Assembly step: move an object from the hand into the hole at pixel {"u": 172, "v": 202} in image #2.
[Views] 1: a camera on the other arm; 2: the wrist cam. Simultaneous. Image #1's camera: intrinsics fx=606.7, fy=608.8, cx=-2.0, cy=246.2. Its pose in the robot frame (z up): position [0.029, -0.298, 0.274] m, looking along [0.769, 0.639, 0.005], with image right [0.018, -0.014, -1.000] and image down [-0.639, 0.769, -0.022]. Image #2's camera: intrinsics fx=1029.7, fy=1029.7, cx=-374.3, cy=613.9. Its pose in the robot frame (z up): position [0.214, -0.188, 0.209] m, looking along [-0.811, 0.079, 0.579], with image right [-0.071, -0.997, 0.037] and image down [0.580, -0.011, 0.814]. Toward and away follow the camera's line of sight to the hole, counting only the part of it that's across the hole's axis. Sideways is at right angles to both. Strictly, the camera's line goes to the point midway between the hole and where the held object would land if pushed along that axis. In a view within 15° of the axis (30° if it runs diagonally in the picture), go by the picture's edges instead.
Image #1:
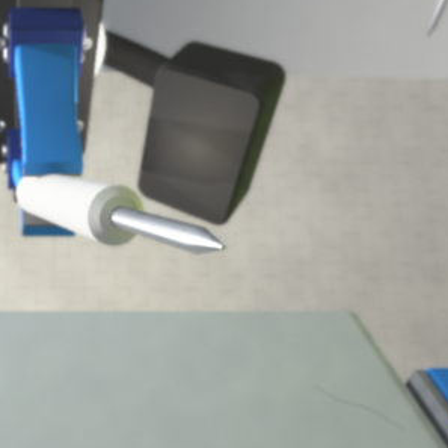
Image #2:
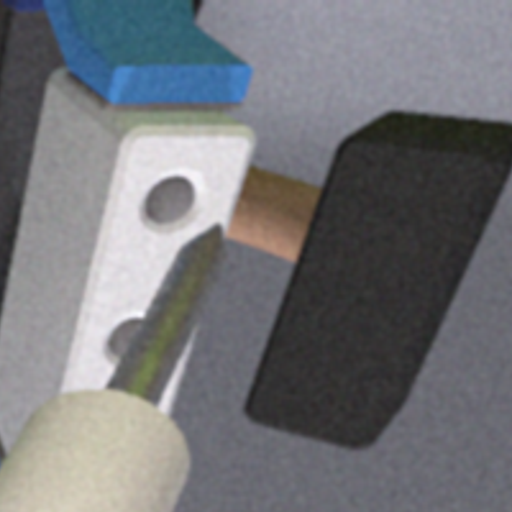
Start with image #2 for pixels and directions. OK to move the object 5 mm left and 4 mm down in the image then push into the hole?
No. That move goes the wrong way. Swing the object's tail end 26° right and 14° up in the image, pivoting on its tip. Move the object 5 mm right and 4 mm down in the image. Then push it straight in.
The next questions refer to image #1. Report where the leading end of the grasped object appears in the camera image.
(223, 247)
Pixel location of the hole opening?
(260, 356)
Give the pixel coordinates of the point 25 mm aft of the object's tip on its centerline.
(147, 225)
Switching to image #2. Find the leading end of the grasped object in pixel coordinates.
(218, 225)
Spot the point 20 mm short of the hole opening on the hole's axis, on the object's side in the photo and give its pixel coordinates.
(229, 252)
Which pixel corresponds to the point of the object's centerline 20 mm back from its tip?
(165, 329)
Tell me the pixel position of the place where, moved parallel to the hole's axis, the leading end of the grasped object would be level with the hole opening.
(144, 163)
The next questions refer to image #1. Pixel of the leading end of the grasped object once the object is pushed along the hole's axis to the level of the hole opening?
(289, 382)
